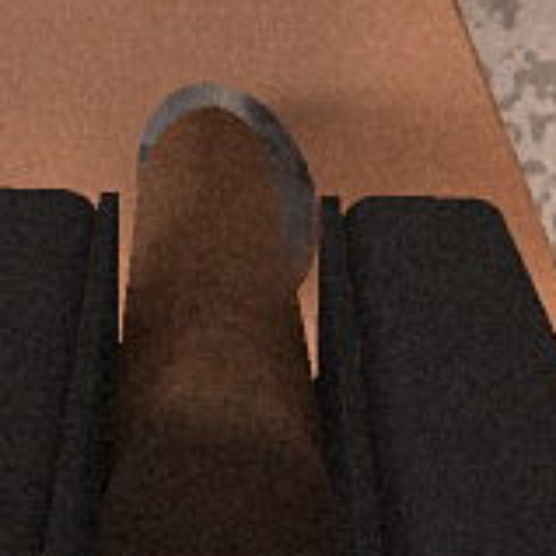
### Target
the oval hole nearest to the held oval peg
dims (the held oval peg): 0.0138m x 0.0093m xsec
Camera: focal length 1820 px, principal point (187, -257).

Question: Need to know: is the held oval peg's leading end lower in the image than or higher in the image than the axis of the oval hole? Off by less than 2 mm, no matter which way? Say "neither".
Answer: neither
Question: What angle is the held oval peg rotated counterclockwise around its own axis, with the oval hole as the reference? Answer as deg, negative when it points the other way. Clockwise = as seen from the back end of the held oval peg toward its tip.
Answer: -22
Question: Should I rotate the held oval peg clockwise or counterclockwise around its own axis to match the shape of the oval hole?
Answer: Counterclockwise
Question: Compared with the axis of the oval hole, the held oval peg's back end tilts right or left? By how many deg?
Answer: 0 degrees
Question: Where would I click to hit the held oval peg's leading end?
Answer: (207, 212)
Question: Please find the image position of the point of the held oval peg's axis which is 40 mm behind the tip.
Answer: (216, 461)
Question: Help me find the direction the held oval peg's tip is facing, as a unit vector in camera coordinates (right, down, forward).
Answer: [0.00, -0.01, 1.00]
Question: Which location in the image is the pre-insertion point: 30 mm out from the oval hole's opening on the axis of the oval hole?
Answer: (240, 356)
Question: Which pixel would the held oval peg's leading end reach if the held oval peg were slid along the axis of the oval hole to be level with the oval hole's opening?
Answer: (207, 205)
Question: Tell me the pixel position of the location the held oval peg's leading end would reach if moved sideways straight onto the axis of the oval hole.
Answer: (228, 205)
